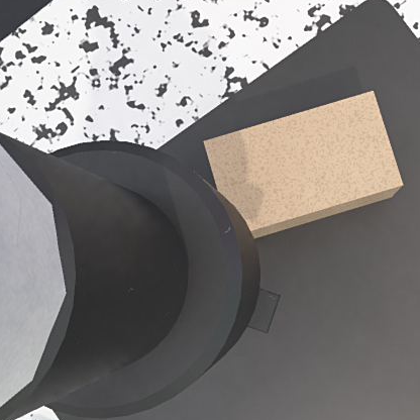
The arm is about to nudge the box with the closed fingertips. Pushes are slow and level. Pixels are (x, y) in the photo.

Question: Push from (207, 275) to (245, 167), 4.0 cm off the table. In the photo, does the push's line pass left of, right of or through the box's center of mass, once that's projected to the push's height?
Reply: Left of it

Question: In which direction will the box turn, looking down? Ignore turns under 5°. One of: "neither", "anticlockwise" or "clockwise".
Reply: clockwise
